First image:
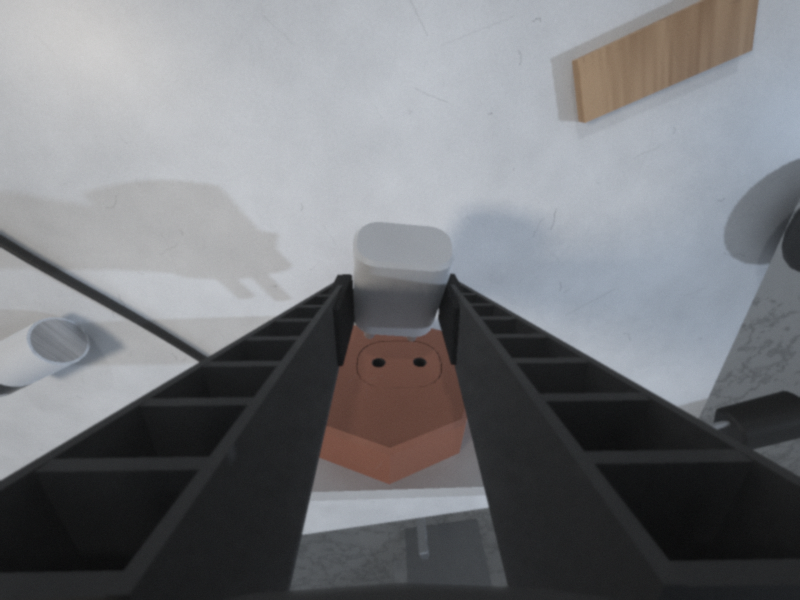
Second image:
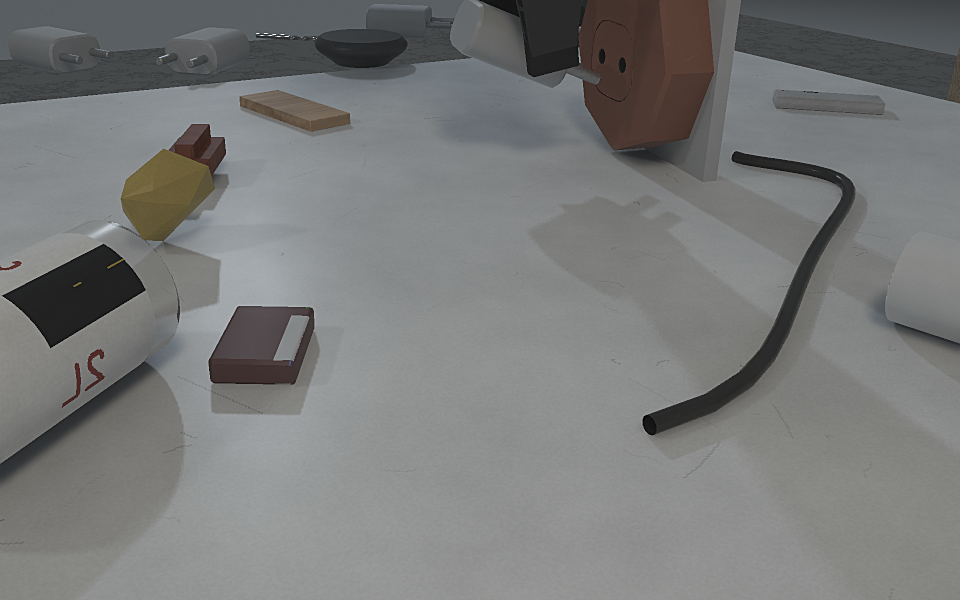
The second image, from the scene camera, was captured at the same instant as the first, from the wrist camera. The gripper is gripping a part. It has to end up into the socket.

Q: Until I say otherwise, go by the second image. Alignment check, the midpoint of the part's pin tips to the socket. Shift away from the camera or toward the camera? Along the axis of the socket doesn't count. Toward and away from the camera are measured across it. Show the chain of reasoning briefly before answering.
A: The second image: leading end at [590, 74], socket at [611, 60]
The first image: leading end at [390, 336], socket at [399, 362]
Let g be the gap along the axis, d the offset away from the second image's camera, and s the offset downward in the second image
s ≈ 5.2 mm
In the second image it looks 9.0 mm out along the axis: 0.89 g + 0.45 d = 9.0
In the first image it looks -4.5 mm across the axis (right is positive): 0.96 d - 0.29 s = -4.5
Solving: g = 11.7 mm, d = -3.1 mm
Answer: away

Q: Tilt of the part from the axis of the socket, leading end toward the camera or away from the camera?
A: away
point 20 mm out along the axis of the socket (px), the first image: [400, 327]
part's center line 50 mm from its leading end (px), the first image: [402, 261]
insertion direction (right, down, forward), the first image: [-0.03, 0.84, 0.53]
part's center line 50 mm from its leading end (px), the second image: [483, 32]
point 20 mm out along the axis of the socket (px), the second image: [568, 62]
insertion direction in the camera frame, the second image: [0.94, -0.12, 0.31]
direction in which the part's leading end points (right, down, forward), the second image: [0.89, 0.24, 0.40]
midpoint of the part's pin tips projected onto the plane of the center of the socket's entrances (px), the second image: [615, 73]
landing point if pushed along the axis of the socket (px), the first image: [390, 356]
